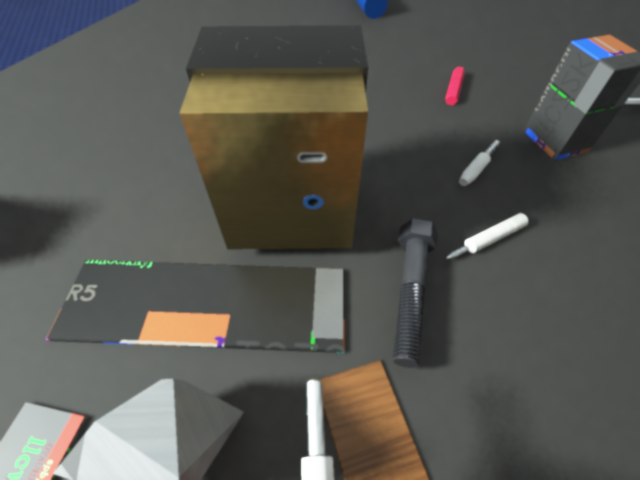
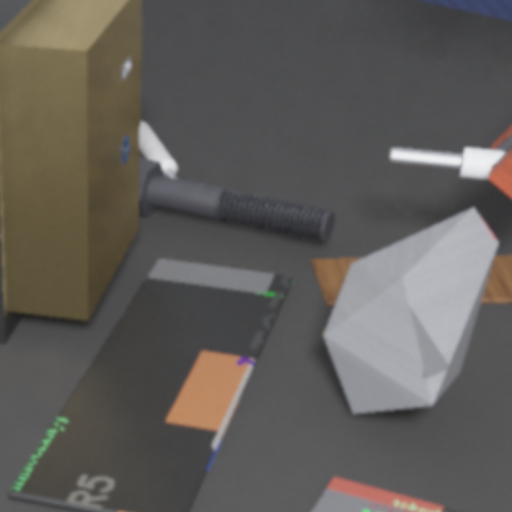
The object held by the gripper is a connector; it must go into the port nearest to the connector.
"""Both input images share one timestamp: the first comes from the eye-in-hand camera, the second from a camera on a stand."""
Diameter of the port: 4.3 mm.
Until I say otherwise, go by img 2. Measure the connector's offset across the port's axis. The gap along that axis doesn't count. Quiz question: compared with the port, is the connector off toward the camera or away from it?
Toward it
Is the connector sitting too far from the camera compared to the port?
No
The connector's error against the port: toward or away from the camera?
Toward
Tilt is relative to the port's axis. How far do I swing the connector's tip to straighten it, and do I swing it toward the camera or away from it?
2°, away from the camera
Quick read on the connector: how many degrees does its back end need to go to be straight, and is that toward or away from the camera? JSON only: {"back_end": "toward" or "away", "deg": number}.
{"back_end": "toward", "deg": 2}
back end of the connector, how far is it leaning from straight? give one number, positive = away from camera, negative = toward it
+2°
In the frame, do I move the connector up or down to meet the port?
down
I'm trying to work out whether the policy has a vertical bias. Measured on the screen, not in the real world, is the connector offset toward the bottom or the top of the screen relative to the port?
Top
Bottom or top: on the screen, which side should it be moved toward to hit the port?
bottom
